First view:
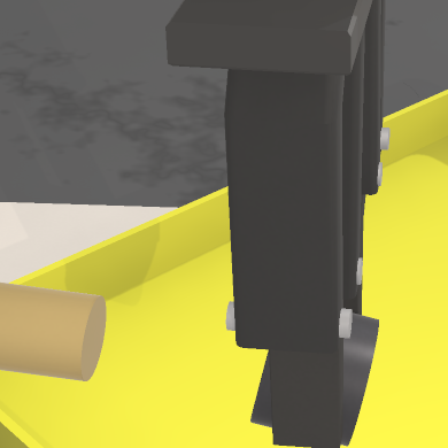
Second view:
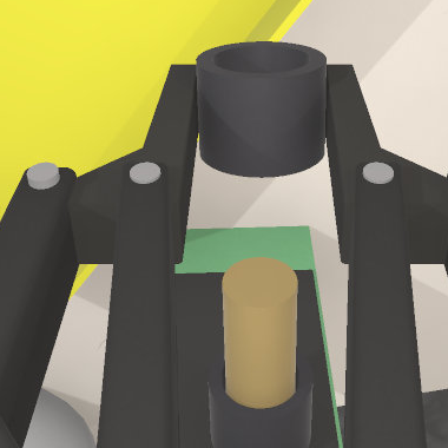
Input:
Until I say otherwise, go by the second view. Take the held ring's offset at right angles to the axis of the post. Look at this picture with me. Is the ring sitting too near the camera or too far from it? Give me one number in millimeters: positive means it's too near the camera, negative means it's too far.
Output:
+1.2 mm
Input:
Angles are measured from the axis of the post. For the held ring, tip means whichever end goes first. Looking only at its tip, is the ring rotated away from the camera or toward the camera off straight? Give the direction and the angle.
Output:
Toward the camera, 8°
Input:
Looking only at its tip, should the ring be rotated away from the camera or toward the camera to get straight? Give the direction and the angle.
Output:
Away from the camera, 8°
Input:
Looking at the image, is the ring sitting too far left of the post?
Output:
No
